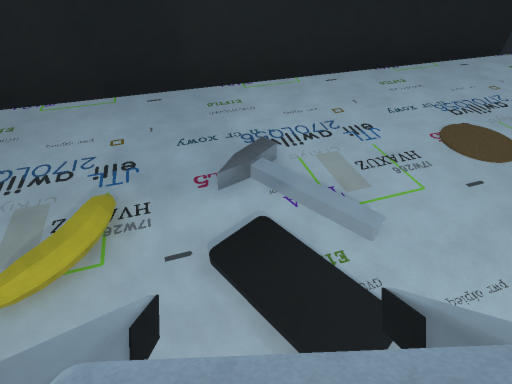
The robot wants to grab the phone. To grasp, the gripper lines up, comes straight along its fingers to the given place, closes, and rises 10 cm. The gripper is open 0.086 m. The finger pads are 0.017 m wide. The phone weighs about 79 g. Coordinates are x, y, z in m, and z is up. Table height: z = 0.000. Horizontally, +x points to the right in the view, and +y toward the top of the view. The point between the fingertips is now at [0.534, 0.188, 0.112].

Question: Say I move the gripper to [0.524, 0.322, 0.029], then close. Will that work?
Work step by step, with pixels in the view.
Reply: Open fingertips: [203, 216] and [297, 214]
Their height above the table: 0.029 m
Way in: clear.
Between the pads: nothing. They close 0.018 m to the side of it.
Answer: No

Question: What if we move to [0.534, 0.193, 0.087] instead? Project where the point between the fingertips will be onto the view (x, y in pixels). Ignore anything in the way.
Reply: [269, 327]

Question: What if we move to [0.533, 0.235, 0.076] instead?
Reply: [265, 264]

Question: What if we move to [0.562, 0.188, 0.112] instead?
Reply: [345, 312]

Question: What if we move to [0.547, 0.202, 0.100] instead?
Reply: [299, 296]

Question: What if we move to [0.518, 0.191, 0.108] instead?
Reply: [231, 310]
